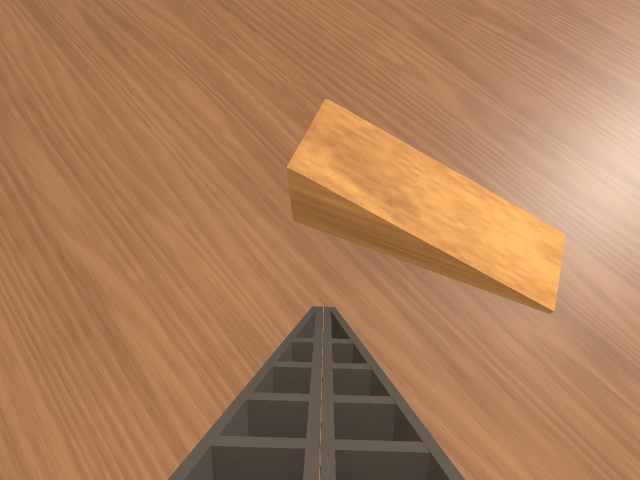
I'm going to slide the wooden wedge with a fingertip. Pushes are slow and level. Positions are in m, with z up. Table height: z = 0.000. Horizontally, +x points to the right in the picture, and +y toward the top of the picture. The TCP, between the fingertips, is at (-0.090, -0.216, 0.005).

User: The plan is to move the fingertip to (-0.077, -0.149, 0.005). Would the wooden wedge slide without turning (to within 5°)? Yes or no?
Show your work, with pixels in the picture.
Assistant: The push goes from (323, 320) to (354, 161).
In the picture, it goes mostly up.
The center of mass is at (396, 201). Projected to the push's height, it's at (394, 210).
The push's line passes left of the center of mass.
Pushing up, left of the center of mass, turns it clockwise.
Answer: No
